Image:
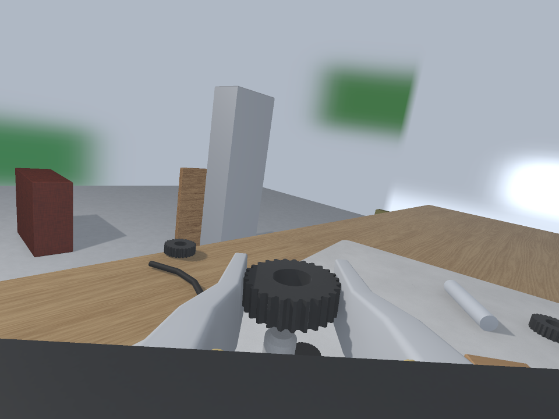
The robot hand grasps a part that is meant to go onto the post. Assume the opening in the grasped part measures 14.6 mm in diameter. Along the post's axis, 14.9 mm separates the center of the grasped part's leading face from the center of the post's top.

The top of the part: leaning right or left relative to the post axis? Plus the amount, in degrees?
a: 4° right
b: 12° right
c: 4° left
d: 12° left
c
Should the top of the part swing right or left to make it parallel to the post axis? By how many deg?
Right, 4°
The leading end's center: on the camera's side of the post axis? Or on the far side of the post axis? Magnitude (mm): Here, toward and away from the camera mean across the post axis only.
Camera's side, 4.0 mm
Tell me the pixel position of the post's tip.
[281, 332]
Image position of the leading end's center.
[289, 303]
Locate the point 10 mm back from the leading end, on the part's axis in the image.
[291, 279]
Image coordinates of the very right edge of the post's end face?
[292, 334]
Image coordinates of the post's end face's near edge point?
[280, 339]
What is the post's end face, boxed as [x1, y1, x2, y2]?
[270, 325, 292, 339]
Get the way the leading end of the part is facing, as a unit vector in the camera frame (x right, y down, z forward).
[-0.07, 0.97, 0.21]
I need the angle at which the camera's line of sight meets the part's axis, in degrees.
61°
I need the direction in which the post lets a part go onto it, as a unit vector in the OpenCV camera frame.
[-0.14, 0.97, 0.21]
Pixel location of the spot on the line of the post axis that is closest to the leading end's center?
[287, 298]
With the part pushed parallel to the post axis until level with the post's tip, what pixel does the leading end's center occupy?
[283, 339]
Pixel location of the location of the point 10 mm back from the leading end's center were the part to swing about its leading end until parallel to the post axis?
[293, 279]
